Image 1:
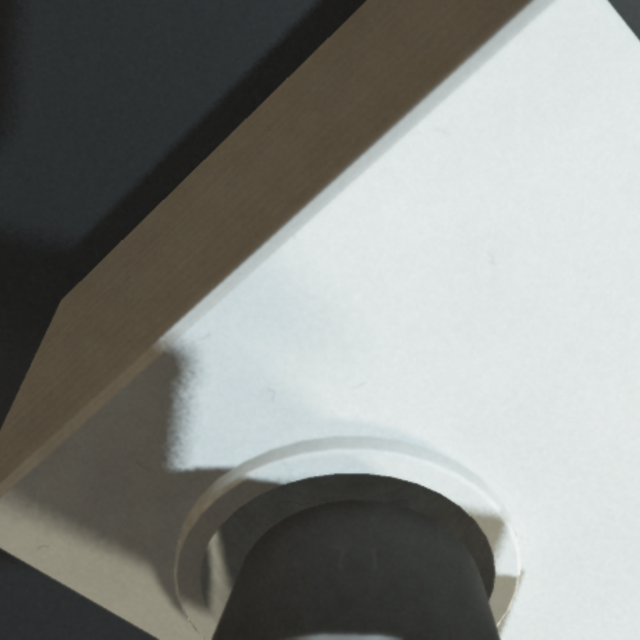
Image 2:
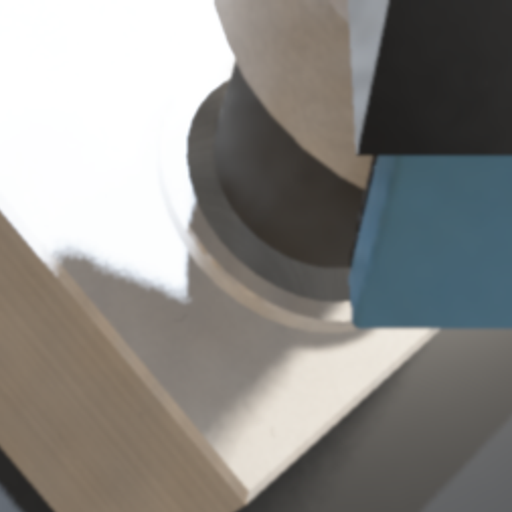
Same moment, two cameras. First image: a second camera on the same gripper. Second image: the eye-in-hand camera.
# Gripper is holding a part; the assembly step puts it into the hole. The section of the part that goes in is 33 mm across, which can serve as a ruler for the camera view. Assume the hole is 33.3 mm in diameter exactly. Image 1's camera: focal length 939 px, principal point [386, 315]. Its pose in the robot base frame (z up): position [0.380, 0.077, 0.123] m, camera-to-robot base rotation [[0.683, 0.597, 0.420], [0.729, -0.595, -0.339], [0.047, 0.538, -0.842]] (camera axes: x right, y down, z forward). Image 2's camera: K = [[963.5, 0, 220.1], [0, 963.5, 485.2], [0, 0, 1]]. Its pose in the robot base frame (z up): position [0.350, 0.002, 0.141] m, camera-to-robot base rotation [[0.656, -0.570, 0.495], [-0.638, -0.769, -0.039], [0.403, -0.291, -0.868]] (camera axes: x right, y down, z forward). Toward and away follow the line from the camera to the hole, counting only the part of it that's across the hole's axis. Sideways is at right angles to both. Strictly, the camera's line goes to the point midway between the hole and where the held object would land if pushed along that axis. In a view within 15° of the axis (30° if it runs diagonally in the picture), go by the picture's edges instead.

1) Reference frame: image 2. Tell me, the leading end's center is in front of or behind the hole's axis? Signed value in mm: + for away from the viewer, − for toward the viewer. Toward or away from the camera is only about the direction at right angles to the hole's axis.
1.3
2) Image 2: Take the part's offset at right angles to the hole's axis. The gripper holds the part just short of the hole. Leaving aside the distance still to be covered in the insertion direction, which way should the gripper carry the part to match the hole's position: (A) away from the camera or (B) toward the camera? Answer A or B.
B
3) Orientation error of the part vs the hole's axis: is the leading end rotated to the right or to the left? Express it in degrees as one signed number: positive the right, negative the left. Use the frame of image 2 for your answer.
3
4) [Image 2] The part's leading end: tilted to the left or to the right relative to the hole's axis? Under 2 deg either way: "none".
right
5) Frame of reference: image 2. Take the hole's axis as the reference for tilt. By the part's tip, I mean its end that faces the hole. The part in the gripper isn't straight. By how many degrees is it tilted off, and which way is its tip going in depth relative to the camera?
6°, tip away from the camera
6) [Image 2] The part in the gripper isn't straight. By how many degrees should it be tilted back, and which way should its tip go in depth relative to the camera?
6°, tip toward the camera
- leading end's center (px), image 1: [359, 599]
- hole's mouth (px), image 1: [349, 583]
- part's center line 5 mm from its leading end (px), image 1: [358, 632]
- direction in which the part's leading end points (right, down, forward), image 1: [0.01, -0.44, 0.90]
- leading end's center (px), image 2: [317, 168]
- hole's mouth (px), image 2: [306, 183]
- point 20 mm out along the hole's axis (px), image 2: [394, 81]
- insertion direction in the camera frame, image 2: [-0.40, 0.29, 0.87]
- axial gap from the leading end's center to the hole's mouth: 1.8 mm
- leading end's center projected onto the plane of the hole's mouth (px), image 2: [310, 177]
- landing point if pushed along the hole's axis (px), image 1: [359, 586]
